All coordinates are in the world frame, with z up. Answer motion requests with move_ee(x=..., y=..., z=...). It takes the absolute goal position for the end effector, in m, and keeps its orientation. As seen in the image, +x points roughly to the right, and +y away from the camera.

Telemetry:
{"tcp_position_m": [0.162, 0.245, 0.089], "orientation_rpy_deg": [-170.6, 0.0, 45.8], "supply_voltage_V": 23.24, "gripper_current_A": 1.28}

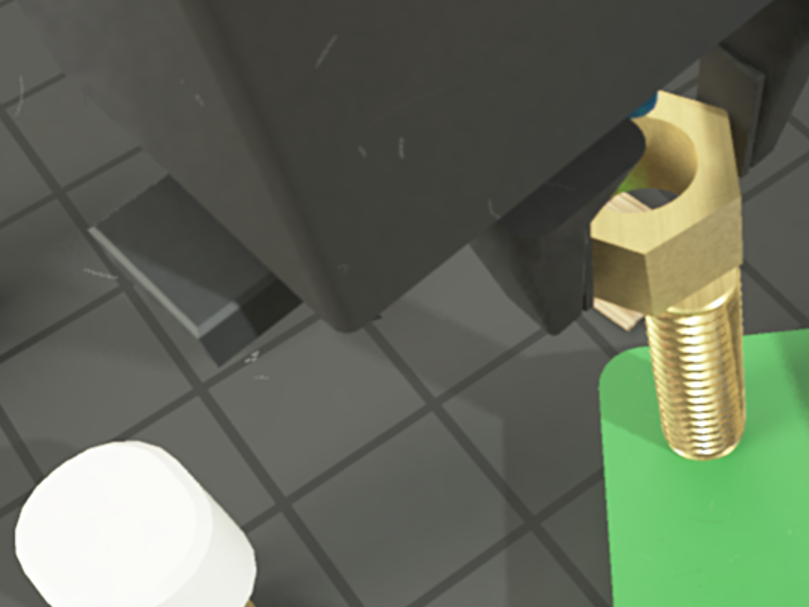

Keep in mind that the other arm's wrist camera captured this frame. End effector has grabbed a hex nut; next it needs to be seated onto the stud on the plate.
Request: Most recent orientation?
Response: [-170.6, 0.0, 45.8]

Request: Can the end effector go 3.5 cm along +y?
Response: move_ee(x=0.162, y=0.280, z=0.089)

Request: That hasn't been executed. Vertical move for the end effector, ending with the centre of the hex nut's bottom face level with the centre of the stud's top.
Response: move_ee(x=0.162, y=0.245, z=0.073)
